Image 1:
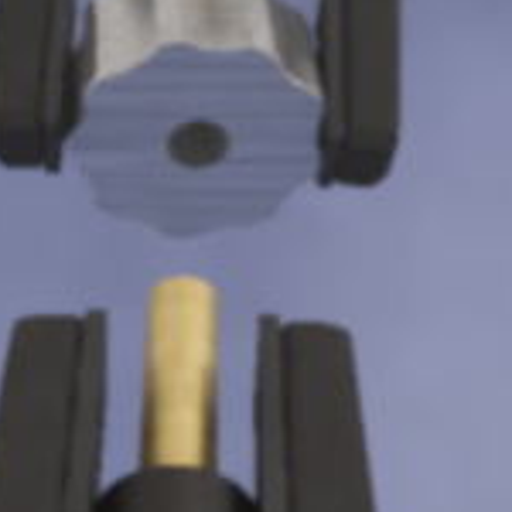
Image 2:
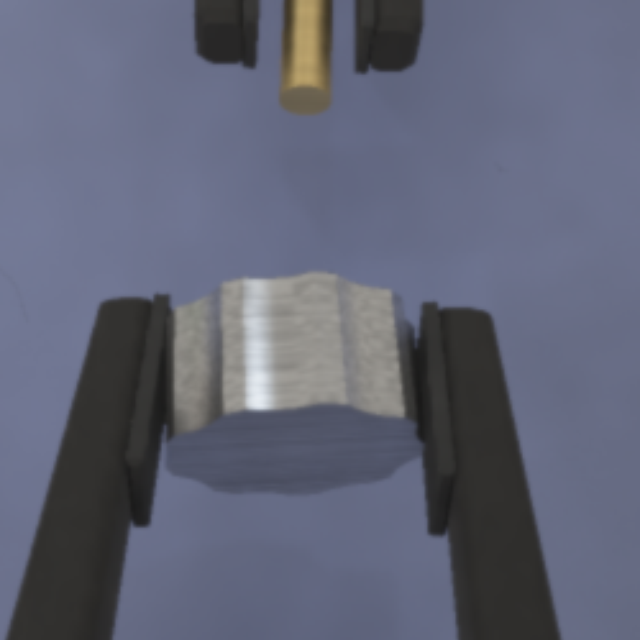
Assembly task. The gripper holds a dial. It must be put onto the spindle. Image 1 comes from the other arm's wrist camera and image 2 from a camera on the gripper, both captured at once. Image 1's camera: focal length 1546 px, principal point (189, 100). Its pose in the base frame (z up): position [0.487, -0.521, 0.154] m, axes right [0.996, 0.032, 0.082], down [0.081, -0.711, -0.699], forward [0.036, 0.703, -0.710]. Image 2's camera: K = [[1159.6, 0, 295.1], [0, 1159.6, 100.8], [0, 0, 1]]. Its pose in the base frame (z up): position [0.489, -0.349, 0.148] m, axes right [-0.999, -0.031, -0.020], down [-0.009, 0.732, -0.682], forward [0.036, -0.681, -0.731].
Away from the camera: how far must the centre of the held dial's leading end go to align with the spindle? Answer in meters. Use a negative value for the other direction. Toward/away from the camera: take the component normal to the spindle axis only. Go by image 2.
-0.0041

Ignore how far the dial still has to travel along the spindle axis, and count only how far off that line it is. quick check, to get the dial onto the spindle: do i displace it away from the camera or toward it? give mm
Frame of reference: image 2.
toward the camera, 4.1 mm

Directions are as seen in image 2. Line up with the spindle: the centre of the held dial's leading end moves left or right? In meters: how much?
Right, 0.0011 m

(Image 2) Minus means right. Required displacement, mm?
-1.1 mm

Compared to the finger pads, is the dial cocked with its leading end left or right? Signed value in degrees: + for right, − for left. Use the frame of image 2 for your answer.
-4.7

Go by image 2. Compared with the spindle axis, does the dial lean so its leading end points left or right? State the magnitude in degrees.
Left, 4.7°

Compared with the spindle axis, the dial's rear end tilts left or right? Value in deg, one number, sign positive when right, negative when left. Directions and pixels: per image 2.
4.7

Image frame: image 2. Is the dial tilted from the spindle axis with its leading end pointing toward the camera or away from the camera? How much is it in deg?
Away, 1.2°
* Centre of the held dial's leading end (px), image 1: (198, 144)
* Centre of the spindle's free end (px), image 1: (183, 302)
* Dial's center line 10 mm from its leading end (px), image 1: (192, 83)
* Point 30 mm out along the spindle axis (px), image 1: (190, 91)
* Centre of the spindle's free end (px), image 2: (305, 100)
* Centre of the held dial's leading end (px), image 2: (288, 328)
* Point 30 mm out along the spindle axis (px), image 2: (298, 343)
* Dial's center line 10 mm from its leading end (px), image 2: (293, 419)
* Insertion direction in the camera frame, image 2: [0.03, -0.82, 0.57]
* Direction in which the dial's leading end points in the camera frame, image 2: [-0.05, -0.81, 0.59]
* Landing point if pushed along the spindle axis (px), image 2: (295, 120)
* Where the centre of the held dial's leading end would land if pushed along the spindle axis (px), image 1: (193, 337)
